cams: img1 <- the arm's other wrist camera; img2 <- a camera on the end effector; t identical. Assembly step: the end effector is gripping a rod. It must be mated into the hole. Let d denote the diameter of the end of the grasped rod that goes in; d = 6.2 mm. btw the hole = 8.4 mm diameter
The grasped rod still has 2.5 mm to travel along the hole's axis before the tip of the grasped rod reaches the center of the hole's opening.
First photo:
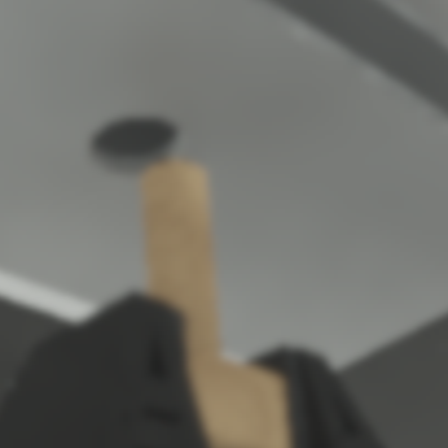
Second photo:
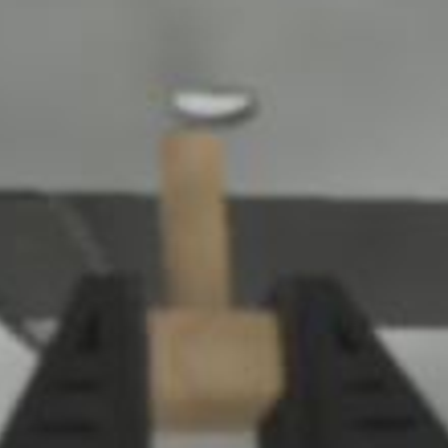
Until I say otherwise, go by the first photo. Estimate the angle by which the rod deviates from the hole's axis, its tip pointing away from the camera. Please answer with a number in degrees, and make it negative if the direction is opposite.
-3.3
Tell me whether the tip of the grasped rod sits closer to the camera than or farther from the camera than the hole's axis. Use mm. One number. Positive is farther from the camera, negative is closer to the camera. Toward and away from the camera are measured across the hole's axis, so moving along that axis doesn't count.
1
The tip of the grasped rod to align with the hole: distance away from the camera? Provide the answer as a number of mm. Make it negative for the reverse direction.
-1
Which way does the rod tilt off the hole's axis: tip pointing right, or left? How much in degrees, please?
Right, 2.5°
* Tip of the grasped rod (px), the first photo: (173, 169)
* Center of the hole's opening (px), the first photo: (136, 146)
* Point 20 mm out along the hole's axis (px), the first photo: (156, 329)
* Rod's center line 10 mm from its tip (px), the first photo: (179, 262)
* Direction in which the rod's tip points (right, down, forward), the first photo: [-0.02, -0.87, 0.48]
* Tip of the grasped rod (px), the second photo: (186, 137)
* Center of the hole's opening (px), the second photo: (215, 108)
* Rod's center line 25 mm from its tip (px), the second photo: (202, 366)
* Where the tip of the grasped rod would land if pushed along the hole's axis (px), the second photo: (185, 115)
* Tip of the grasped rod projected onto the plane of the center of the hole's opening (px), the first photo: (170, 148)
